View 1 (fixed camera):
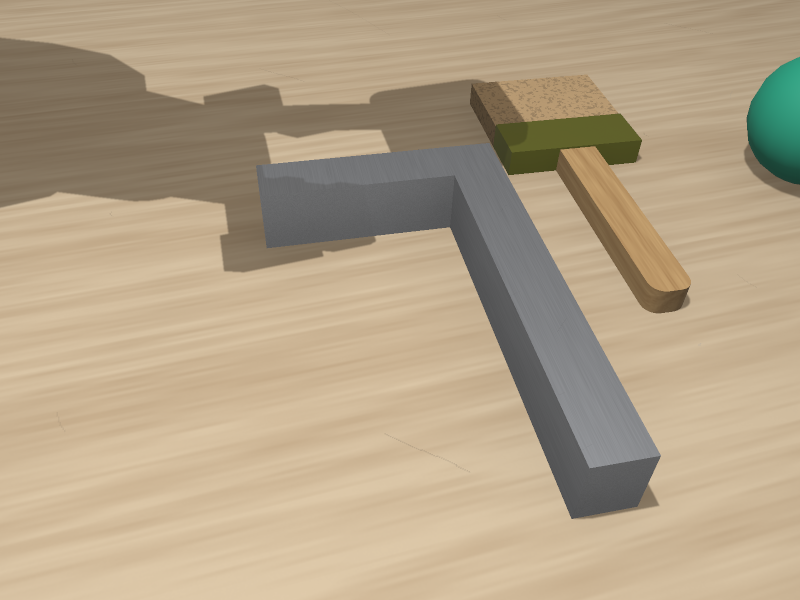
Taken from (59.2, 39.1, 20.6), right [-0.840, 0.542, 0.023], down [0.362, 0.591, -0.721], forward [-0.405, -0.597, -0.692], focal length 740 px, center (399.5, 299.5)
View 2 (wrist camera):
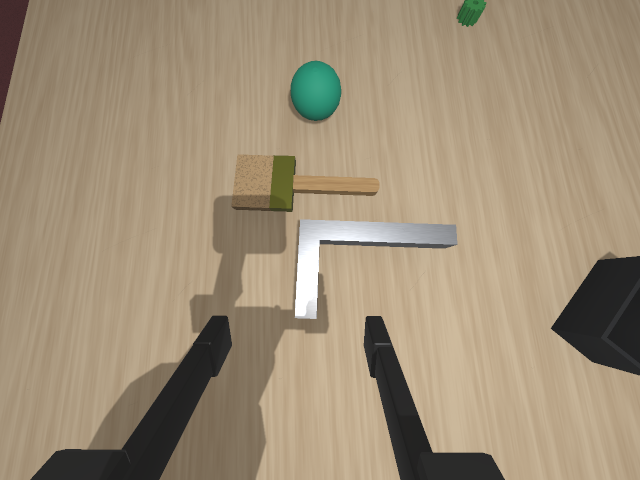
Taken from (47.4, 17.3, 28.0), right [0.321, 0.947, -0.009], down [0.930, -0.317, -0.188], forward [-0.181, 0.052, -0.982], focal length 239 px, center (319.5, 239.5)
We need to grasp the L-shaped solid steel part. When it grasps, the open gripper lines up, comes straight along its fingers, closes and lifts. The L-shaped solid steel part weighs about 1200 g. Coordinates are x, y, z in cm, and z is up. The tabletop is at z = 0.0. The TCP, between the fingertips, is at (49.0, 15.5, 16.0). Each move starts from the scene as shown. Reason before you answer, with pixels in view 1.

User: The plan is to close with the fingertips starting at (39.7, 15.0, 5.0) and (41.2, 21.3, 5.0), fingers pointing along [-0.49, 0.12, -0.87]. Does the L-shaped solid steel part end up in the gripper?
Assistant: Open fingertips: (466, 73) and (531, 148)
Their height above the table: 5.0 cm
Way in: clear.
Between the pads: nothing. They close 3.8 cm to the side of it.
Answer: No

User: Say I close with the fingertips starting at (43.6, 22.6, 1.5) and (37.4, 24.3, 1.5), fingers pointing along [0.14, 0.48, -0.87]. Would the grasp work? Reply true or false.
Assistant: Open fingertips: (493, 257) and (635, 230)
Their height above the table: 1.5 cm
Way in: a finger hits the L-shaped solid steel part at (469, 208).
Answer: false
